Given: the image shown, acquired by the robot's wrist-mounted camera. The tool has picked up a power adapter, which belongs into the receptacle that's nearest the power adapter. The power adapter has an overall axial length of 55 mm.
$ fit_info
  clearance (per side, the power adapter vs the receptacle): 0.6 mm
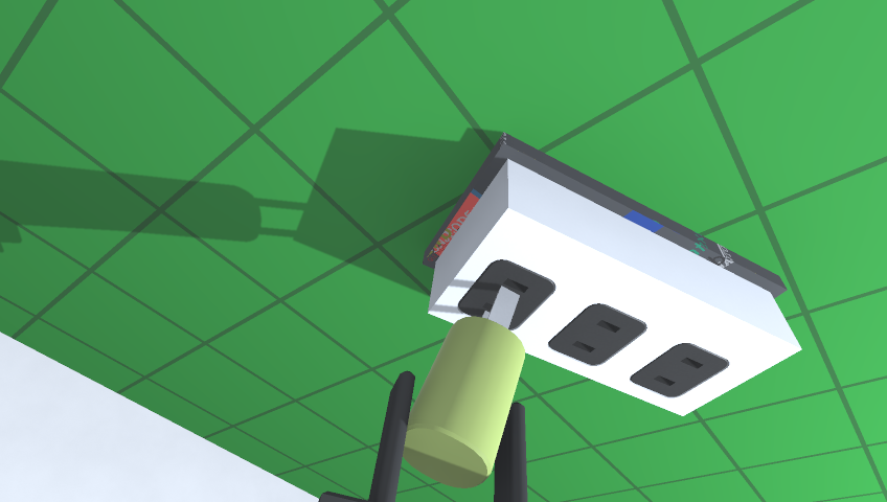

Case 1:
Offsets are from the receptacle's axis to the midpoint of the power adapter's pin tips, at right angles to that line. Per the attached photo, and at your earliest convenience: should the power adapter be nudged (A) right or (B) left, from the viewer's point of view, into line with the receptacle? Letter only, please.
A
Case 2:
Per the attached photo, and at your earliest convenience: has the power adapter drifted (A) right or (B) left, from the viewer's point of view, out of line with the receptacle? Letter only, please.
B
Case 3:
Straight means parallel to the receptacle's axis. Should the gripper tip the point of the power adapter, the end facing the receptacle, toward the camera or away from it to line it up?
Toward the camera
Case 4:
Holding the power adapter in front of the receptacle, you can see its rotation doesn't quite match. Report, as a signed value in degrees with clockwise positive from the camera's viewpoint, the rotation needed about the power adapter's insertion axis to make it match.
+7 degrees
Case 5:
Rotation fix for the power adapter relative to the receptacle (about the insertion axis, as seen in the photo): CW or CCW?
CW
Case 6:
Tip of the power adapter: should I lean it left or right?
Left.
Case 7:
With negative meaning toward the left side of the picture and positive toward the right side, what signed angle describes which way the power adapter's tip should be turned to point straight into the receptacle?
-14°
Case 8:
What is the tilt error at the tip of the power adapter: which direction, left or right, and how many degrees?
Right, 14°
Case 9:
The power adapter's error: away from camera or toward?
Away from the camera.
